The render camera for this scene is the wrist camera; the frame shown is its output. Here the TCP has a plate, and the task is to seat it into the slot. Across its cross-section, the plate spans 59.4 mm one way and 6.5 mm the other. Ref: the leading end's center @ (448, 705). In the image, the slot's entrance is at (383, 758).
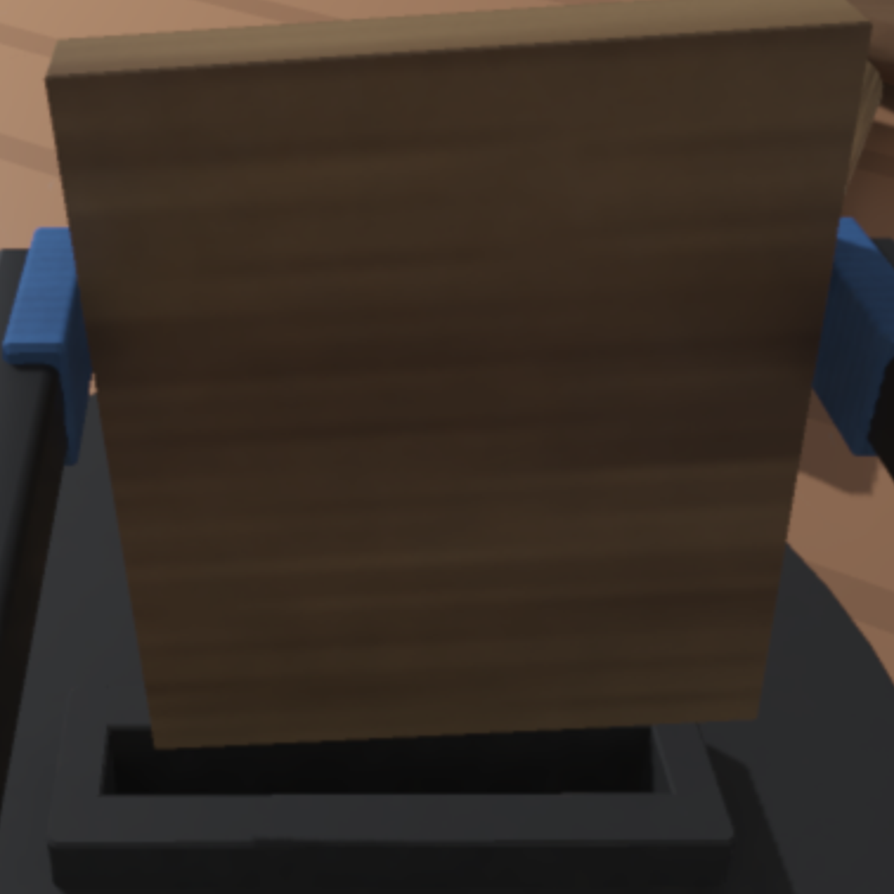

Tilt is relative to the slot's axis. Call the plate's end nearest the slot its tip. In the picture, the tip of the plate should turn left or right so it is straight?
left
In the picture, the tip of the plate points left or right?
right
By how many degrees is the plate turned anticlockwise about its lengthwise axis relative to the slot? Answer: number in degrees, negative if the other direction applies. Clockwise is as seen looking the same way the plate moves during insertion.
0
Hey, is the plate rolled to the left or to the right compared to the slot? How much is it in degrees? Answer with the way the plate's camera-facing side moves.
0 degrees
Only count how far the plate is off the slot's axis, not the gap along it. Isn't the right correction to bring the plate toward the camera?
No
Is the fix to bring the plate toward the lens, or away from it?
Away from the lens, 2 mm.
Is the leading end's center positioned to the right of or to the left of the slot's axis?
right
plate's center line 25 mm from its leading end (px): (448, 526)
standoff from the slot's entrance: 13 mm
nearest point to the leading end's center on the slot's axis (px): (387, 676)
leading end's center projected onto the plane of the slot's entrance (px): (441, 788)
